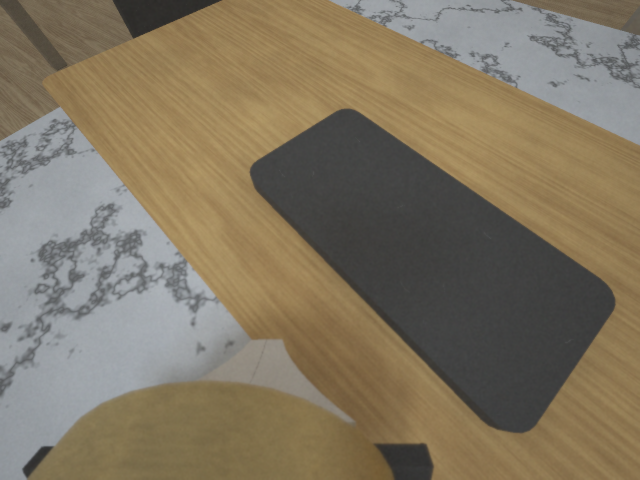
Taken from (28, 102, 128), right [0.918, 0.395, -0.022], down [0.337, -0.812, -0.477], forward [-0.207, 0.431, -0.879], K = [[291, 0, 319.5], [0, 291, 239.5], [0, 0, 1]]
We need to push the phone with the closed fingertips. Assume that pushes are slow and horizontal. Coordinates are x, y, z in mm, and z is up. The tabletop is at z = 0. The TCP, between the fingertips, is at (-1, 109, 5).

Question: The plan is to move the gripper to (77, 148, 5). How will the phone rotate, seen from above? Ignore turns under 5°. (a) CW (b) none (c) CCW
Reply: c
